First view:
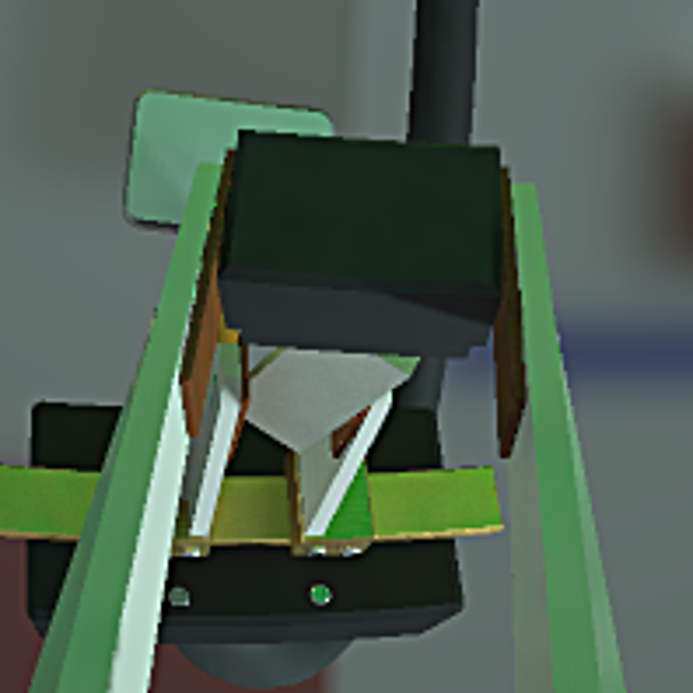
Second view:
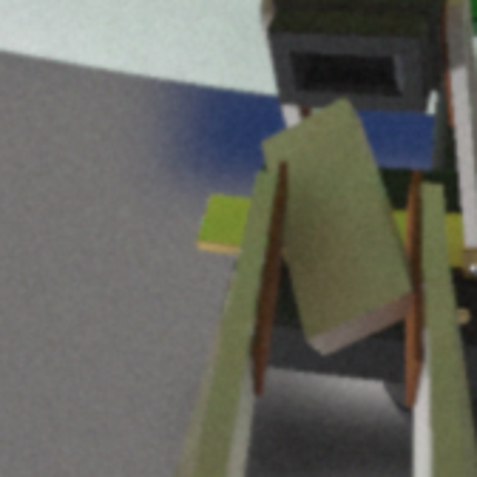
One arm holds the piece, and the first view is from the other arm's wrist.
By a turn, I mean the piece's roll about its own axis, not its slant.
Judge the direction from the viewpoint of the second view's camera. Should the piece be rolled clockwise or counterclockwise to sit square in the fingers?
Clockwise
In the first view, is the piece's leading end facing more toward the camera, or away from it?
Toward
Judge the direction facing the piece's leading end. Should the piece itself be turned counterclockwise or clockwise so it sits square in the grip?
Counterclockwise
